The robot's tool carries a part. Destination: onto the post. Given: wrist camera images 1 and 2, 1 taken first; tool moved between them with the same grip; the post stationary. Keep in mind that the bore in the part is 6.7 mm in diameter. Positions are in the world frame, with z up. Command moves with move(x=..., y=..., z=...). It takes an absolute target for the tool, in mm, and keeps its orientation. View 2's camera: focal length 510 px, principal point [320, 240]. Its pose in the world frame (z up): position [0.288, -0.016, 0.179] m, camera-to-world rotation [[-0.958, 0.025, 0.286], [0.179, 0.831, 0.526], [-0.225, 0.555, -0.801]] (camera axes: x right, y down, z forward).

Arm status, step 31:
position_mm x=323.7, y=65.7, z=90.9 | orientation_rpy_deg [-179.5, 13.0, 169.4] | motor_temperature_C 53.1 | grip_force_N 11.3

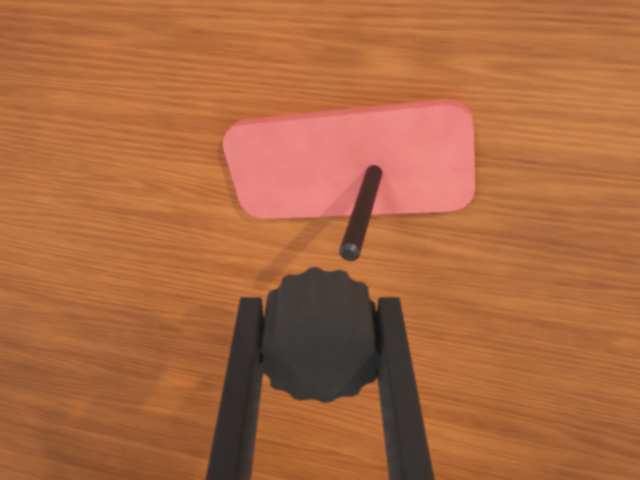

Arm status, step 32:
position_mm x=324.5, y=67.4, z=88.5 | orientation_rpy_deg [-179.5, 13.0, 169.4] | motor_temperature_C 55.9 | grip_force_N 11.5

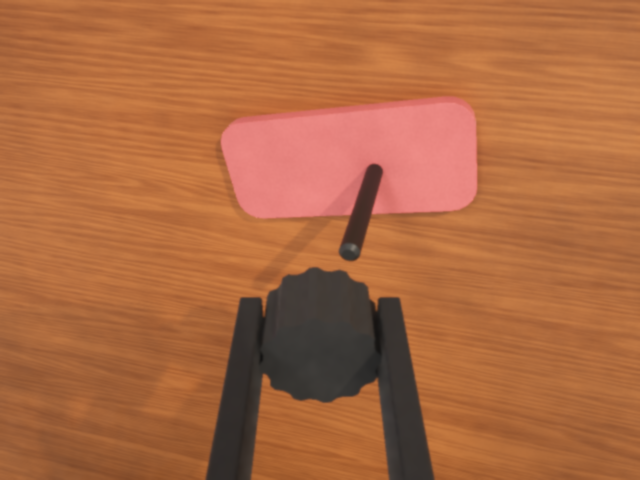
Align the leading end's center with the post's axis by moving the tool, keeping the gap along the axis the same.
move(x=321.3, y=66.8, z=88.5)
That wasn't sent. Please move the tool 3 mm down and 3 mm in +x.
move(x=327.5, y=67.4, z=85.5)
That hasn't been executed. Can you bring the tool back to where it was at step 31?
move(x=323.7, y=65.7, z=90.9)
